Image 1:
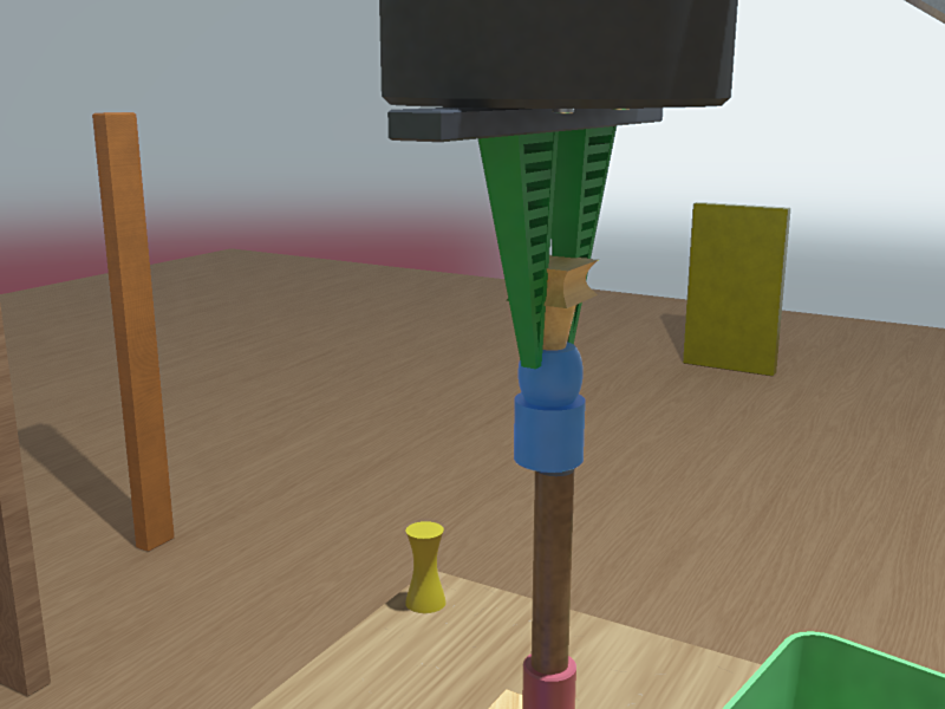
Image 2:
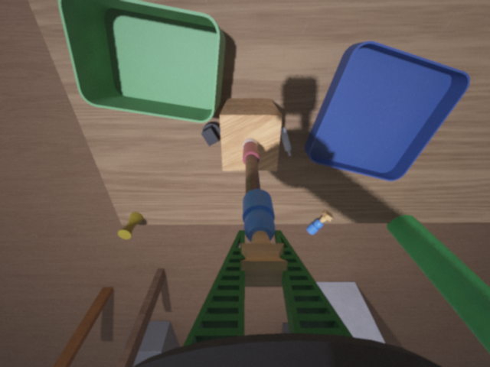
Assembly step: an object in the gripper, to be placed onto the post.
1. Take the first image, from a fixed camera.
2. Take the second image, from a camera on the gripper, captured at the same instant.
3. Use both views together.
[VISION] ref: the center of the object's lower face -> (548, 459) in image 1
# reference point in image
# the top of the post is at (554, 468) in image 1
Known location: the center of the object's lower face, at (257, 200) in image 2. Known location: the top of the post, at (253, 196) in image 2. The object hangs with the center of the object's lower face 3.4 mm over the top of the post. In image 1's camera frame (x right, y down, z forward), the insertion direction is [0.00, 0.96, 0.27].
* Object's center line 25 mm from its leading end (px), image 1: (550, 371)
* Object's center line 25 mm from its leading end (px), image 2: (259, 227)
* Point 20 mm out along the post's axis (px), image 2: (254, 216)
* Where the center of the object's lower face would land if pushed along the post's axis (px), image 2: (256, 197)
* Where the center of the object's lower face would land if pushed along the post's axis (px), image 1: (548, 471)

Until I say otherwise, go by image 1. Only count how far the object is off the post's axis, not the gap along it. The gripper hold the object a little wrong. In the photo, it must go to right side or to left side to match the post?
Right side

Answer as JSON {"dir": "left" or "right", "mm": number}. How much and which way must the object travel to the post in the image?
{"dir": "right", "mm": 1.8}

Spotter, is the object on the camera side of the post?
Yes

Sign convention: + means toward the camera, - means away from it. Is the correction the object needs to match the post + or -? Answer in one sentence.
The correction is -.

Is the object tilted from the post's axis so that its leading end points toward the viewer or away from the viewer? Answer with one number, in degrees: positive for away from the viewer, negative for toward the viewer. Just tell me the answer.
-0.1
